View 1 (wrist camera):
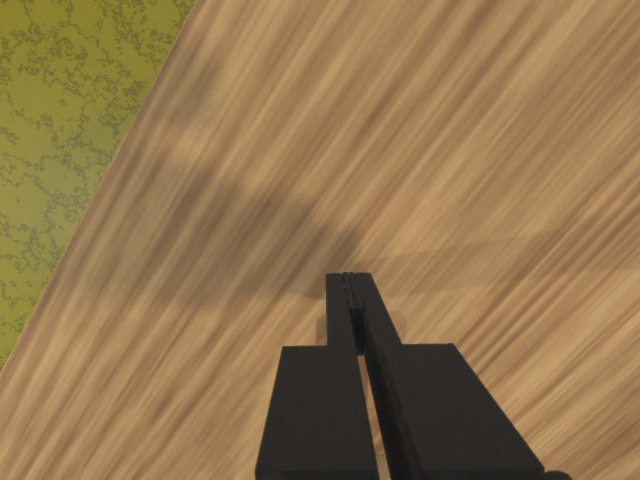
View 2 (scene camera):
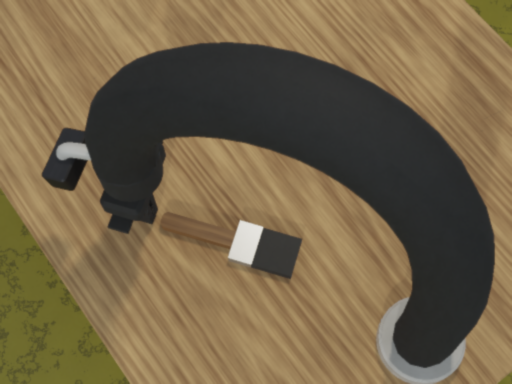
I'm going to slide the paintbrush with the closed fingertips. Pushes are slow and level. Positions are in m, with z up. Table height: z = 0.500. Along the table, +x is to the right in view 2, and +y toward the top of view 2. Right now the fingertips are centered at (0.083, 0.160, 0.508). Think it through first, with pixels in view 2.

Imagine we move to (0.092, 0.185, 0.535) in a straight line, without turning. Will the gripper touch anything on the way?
Path of the gripper's tip: (148, 214) to (154, 184)
Height above the table: 0.008 m to 0.035 m
Nothing is in the way.
Answer: No.
